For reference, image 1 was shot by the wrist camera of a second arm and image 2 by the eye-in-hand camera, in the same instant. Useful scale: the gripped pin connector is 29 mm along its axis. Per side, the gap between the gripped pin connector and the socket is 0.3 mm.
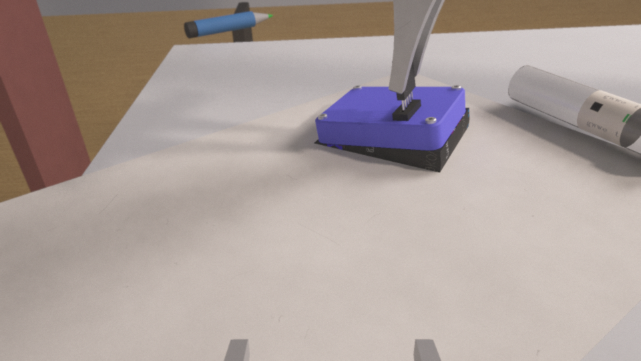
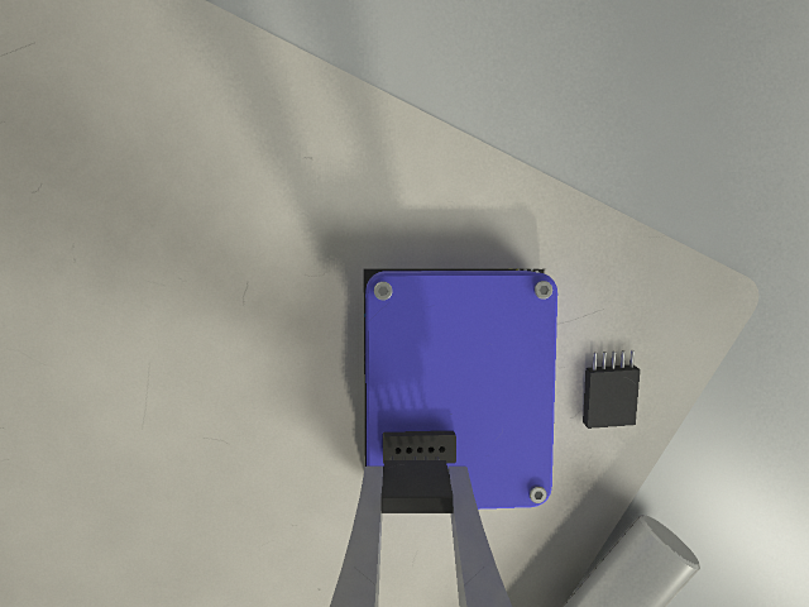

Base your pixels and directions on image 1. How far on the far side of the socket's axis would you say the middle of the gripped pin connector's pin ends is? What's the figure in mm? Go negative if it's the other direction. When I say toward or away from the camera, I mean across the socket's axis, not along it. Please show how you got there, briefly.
Image 1: tip at (407, 104), socket at (406, 106)
Image 2: tip at (414, 458), socket at (420, 450)
Let g be the gap along the axis, d the offset away from image 1's camera, and s the offset to the right in image 1
s ≈ 0.8 mm
In image 1 it looks 1.3 mm out along the axis: 0.94 g + 0.35 d = 1.3
In image 2 it looks -2.2 mm across the axis (right is positive): 0.99 d + 0.13 s = -2.2
Solving: g = 2.2 mm, d = -2.3 mm
Final answer: -2.3
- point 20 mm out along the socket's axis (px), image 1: (403, 72)
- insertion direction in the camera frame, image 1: [0.17, 0.87, 0.47]
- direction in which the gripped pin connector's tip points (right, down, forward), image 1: [0.21, 0.83, 0.52]
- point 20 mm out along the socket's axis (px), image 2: (427, 478)
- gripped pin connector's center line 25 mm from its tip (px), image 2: (416, 497)
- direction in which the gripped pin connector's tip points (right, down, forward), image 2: [0.00, -0.10, 1.00]
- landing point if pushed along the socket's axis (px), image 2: (414, 455)
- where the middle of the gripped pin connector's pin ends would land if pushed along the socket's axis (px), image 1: (408, 107)
